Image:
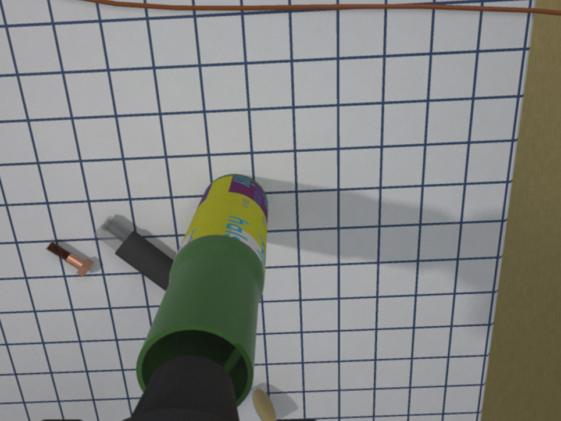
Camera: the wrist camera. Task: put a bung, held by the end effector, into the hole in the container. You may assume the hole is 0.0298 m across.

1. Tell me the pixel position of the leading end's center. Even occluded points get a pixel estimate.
[191, 389]

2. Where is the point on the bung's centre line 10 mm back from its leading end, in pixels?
[186, 419]

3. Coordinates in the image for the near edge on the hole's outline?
[205, 331]

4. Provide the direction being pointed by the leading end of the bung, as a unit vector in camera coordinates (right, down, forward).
[-0.06, -0.34, 0.94]

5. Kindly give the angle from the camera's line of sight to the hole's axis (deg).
42°

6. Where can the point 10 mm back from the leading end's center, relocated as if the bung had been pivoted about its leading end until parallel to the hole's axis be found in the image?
[184, 419]

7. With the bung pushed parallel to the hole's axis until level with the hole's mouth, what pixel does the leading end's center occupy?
[194, 375]

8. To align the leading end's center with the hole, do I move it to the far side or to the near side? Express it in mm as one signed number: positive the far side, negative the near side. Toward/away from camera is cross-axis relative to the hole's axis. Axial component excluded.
0

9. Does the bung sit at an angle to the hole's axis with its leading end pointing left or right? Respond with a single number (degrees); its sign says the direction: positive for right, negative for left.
-4

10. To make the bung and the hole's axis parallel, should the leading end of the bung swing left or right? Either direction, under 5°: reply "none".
none
